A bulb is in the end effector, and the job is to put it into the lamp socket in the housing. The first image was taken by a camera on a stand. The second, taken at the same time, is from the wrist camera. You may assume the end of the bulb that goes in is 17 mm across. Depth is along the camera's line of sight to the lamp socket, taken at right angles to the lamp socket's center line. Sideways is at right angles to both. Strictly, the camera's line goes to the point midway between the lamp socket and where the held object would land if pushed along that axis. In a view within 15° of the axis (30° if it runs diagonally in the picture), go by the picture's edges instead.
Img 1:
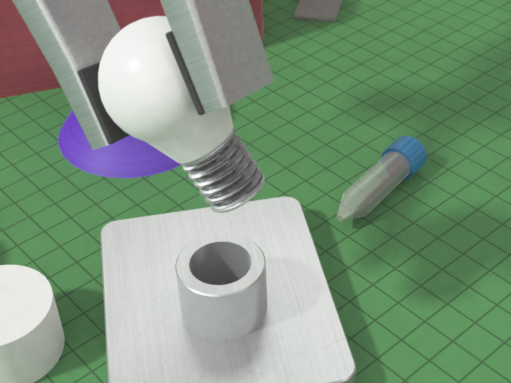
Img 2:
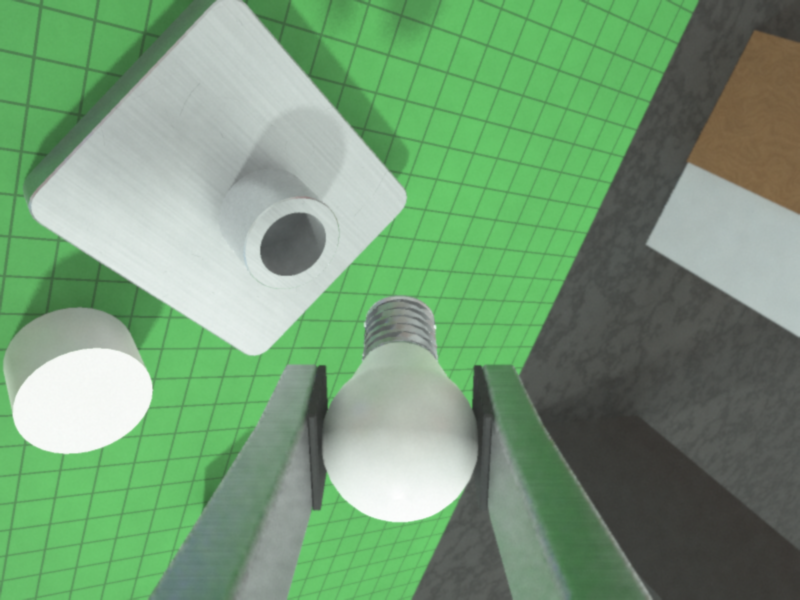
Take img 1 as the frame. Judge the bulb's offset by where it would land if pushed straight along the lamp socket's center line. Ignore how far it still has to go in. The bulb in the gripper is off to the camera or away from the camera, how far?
To the camera, 11.0 mm.
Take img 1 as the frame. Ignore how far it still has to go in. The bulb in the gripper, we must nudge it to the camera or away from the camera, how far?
Away from the camera, 11.0 mm.
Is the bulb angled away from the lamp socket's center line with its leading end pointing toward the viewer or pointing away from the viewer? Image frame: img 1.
Toward
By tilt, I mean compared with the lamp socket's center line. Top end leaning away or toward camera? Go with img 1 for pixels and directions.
away
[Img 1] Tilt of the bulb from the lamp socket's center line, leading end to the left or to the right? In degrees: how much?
28° right
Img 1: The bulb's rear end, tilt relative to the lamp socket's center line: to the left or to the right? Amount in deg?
28° left
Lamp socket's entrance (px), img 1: (220, 262)
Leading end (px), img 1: (239, 193)
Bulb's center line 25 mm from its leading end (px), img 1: (187, 117)
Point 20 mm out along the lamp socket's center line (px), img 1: (215, 211)
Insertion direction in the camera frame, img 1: [0.04, 0.77, 0.63]
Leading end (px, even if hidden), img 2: (399, 320)
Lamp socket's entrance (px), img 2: (293, 244)
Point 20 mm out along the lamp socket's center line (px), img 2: (327, 282)
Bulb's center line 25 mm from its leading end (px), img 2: (399, 398)
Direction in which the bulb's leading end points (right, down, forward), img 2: [0.00, -0.63, 0.78]
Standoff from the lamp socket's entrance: 35.0 mm
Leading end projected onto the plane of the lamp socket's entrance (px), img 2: (334, 252)
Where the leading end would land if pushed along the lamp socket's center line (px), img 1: (245, 287)
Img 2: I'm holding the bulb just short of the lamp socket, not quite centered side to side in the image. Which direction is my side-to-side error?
Rightward.
